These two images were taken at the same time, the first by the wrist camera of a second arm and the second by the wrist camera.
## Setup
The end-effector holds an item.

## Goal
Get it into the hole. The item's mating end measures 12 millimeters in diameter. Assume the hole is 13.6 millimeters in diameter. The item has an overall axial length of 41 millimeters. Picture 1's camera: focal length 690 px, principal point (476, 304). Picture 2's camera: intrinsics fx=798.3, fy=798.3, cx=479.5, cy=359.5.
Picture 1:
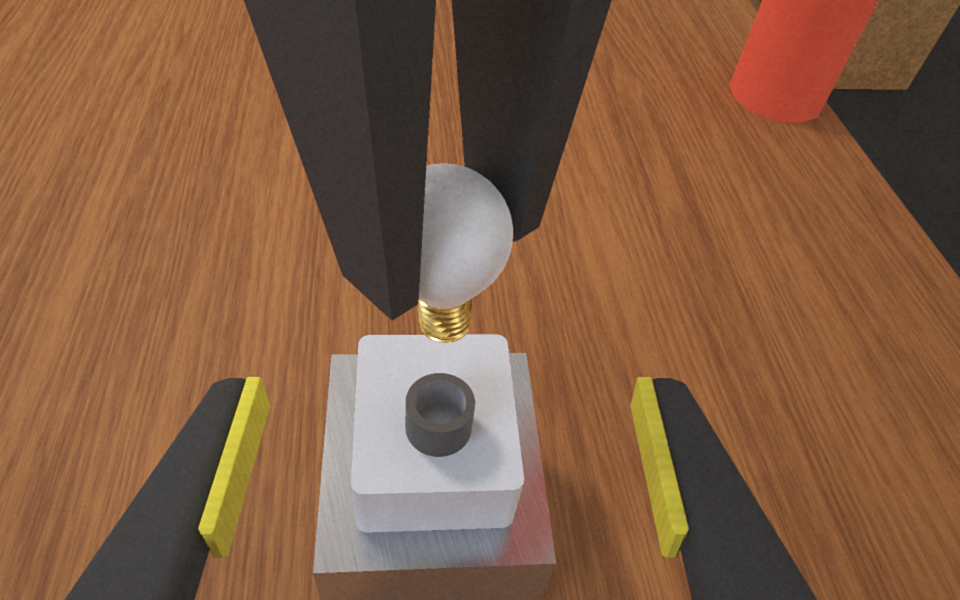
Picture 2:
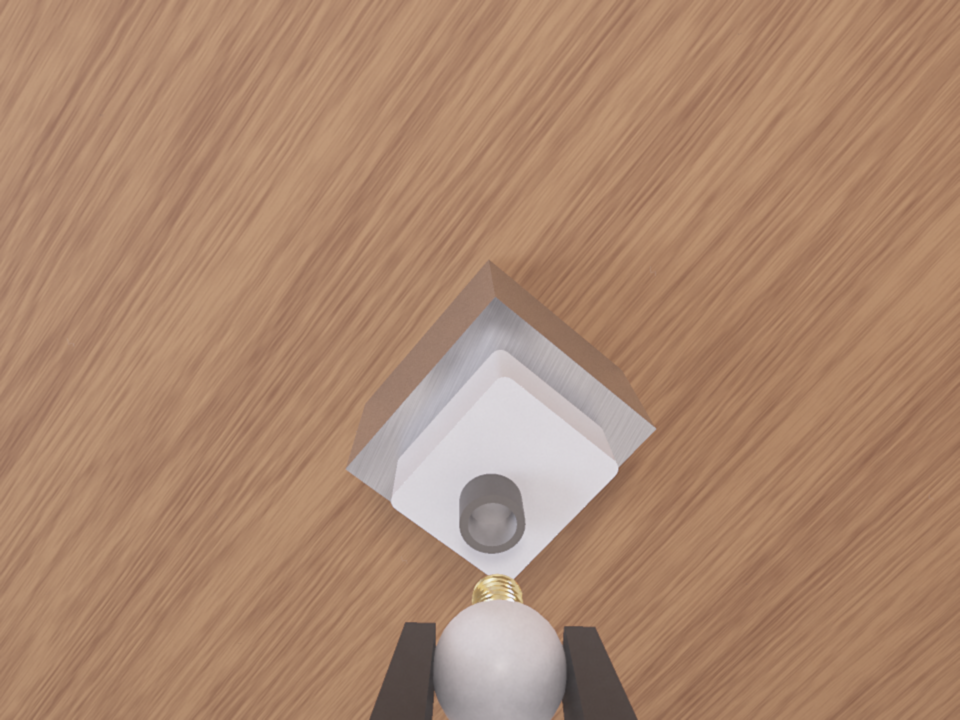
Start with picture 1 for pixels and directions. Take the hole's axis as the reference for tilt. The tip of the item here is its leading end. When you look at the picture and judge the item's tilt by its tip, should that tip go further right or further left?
The tip should go further left.
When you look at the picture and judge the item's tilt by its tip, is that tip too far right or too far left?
The tip is too far right.
